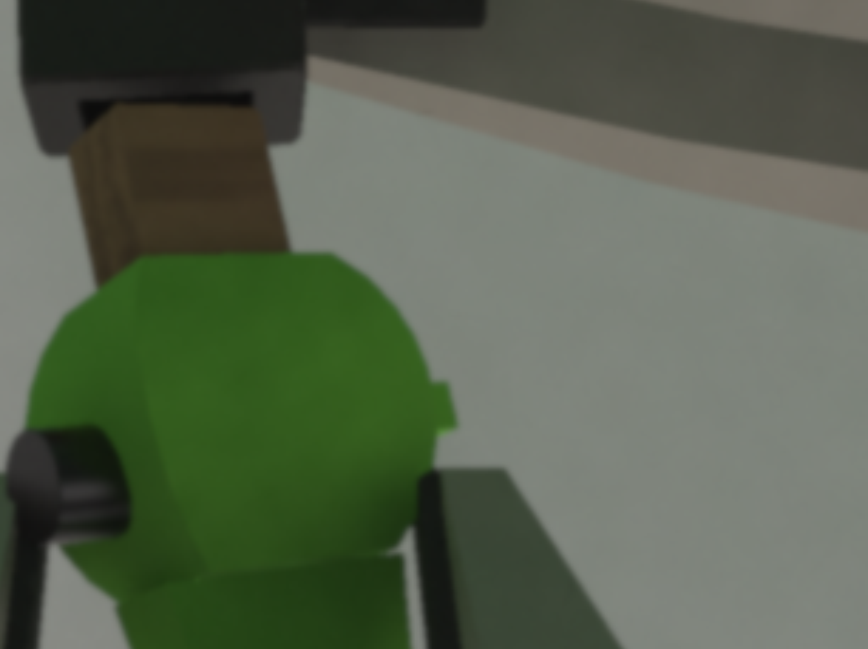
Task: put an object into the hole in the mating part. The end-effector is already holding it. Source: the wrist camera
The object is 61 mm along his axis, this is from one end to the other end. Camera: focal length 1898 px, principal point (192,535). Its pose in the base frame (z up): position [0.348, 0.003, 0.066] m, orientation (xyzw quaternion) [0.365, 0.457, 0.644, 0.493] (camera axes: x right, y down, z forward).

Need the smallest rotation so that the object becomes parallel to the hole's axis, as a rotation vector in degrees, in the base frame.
[8, 2, 4]
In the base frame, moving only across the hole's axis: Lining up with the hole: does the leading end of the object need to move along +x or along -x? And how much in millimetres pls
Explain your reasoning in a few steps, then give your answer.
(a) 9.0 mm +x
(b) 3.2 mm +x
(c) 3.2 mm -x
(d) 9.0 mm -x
Move right ≈ 0.3 mm, along [-0.23, 0.97, -0.02]
Move farther from the camera ≈ 3.8 mm, along [0.87, 0.21, 0.45]
x: 0.3 × -0.23 + 3.8 × 0.87 = 3.2 mm
Final answer: b
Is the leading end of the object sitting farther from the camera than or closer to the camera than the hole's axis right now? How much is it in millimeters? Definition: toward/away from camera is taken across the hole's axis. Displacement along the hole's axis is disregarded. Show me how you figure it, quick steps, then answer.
Tip at (162,126), hole at (167,116)
Gap along the axis ≈ 2.1 mm
Pushed straight in, it lands at (161,93)
Its miss has a component of 22.7 px closer to the camera
Scale that way ≈ 5.9 px/mm
Offset = 22.7 / 5.9 = 3.8 mm
Final answer: Closer, 3.8 mm
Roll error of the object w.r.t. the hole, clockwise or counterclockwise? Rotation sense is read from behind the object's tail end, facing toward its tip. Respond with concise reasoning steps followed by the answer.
Across its tip, its midline runs from (93,125) to (228,128)
Matched to the hole, that would run from (84,143) to (240,110)
So it's rolled about 32° clockwise
Final answer: Clockwise
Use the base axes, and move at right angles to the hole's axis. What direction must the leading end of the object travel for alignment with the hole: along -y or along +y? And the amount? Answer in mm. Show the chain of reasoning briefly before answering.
Move right ≈ 0.3 mm, along [-0.23, 0.97, -0.02]
Move farther from the camera ≈ 3.8 mm, along [0.87, 0.21, 0.45]
y: 0.3 × 0.97 + 3.8 × 0.21 = 1.1 mm
Final answer: +y, 1.1 mm
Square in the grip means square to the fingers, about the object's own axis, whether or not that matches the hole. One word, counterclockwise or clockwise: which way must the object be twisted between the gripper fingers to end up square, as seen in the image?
counterclockwise
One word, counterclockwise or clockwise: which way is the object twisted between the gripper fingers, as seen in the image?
clockwise
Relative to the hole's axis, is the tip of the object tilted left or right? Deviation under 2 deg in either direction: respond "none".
Left
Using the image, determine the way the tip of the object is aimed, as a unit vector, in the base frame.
[0.48, -0.07, -0.87]
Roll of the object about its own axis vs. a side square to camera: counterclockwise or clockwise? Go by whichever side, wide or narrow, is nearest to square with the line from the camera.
Clockwise
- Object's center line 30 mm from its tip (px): (265,599)
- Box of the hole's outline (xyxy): [76, 90, 254, 140]
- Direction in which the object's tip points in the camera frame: [-0.21, -0.97, 0.15]
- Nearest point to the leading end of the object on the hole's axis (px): (168,148)
